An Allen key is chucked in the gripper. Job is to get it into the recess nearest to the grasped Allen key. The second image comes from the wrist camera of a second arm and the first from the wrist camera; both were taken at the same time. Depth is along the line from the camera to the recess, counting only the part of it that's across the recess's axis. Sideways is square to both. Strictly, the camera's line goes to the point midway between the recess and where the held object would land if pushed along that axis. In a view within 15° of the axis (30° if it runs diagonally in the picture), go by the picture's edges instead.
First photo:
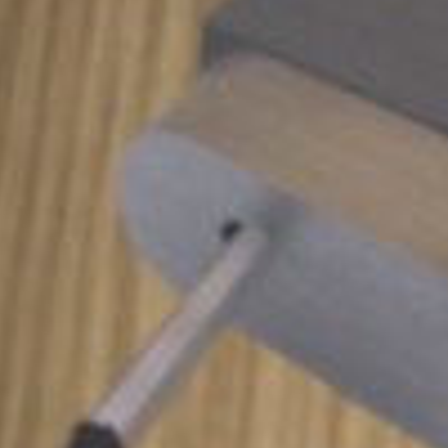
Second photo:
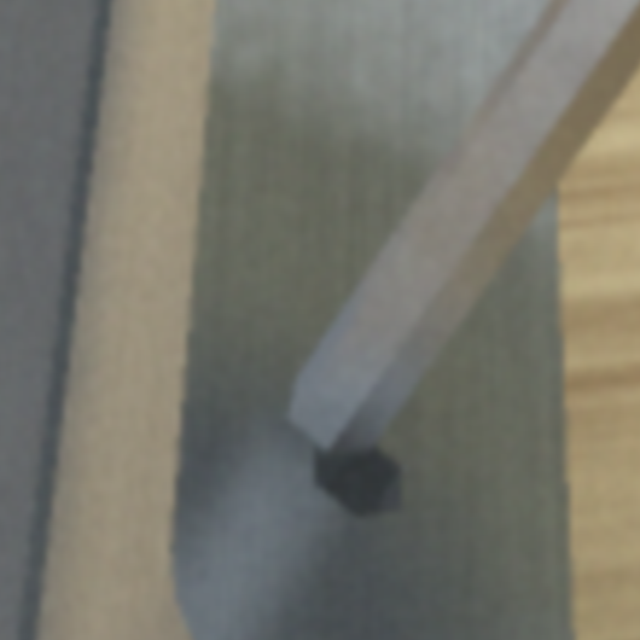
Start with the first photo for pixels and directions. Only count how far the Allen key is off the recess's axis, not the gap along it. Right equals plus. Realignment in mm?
-1.7 mm
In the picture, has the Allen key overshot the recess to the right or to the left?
It has overshot to the right.
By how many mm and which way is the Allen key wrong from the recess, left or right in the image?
1.7 mm right
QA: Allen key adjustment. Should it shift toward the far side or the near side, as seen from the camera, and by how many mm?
Far side, 2.9 mm
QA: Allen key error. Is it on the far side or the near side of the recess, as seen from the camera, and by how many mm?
Near side, 2.9 mm
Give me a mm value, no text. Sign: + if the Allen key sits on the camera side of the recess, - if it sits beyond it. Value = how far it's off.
2.9
